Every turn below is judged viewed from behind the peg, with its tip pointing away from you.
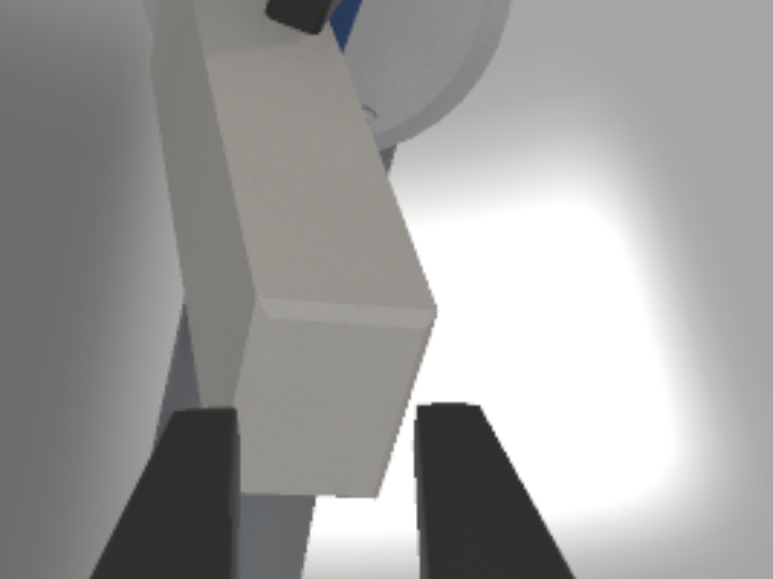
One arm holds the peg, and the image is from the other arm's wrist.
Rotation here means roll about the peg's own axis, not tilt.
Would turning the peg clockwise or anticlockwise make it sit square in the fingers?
Anticlockwise
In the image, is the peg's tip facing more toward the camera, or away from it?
Toward
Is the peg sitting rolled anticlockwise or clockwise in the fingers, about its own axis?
Clockwise
